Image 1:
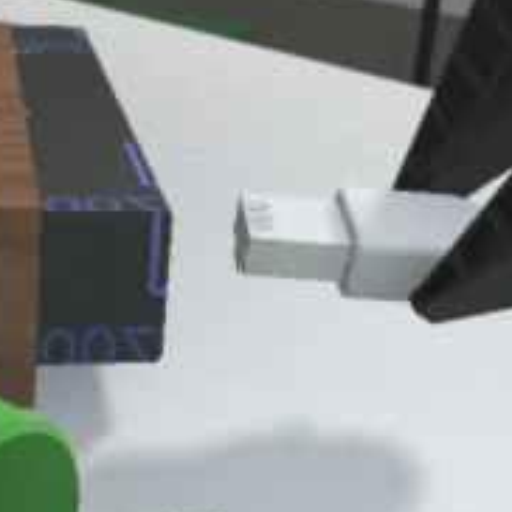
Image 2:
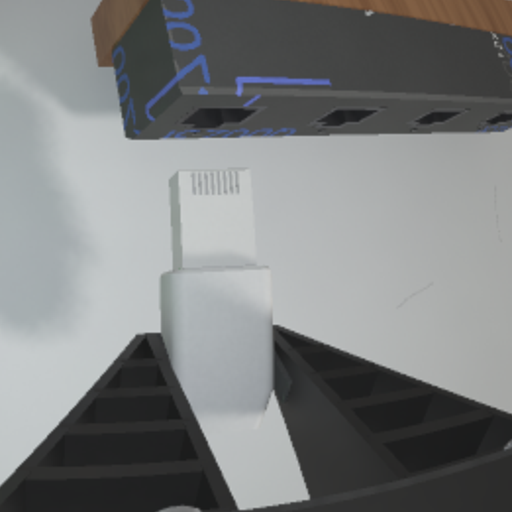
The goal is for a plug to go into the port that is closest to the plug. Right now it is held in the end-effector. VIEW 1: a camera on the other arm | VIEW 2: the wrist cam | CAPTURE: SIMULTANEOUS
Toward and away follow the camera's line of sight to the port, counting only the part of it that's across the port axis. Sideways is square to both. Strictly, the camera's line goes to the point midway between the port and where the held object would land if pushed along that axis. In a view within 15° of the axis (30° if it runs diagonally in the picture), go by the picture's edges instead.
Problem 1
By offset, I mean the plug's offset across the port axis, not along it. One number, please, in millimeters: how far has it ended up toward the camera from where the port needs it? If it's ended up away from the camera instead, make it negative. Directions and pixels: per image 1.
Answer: +9 mm
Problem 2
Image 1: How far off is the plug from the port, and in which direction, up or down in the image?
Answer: 2 mm up
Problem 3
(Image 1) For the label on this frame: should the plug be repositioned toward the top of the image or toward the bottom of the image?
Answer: Bottom
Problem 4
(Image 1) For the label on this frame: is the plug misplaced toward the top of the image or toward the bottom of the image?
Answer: Top
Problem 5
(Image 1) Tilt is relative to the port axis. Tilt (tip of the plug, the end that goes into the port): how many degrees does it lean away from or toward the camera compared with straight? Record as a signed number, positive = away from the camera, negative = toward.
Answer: 3°
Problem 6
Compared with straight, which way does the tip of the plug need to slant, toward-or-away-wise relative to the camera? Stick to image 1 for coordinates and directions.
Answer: Toward the camera
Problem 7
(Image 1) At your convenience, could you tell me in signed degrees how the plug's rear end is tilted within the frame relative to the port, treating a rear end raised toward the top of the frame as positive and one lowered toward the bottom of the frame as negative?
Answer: -5°
